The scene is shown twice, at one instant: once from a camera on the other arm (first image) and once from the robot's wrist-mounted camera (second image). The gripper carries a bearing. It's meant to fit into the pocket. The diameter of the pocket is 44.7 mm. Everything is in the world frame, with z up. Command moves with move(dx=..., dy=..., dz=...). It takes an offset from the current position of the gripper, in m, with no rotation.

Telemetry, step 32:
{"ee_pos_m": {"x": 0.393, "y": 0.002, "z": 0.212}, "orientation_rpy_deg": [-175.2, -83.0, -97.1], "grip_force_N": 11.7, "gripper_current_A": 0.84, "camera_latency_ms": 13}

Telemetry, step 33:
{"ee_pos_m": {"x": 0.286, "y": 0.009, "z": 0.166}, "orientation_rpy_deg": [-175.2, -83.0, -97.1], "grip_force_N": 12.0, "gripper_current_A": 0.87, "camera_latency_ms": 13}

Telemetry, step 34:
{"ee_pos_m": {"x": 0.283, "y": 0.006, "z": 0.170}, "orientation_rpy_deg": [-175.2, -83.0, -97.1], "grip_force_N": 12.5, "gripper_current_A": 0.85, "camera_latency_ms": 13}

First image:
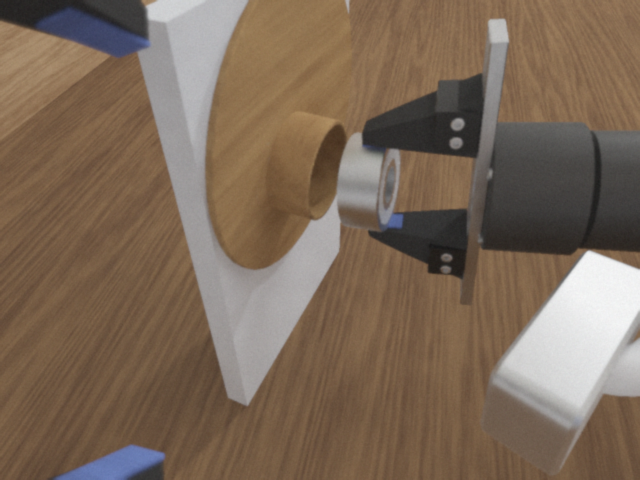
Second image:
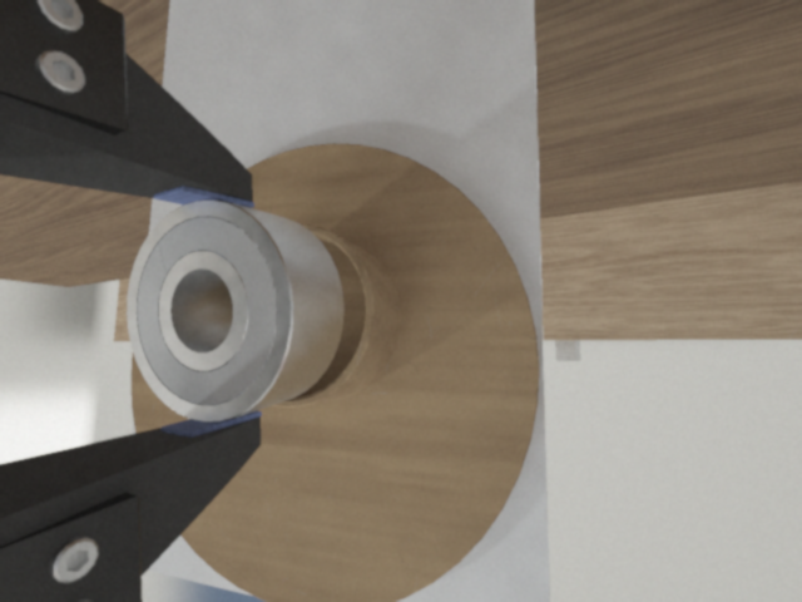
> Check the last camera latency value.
13 ms
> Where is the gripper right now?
{"x": 0.283, "y": 0.006, "z": 0.170}
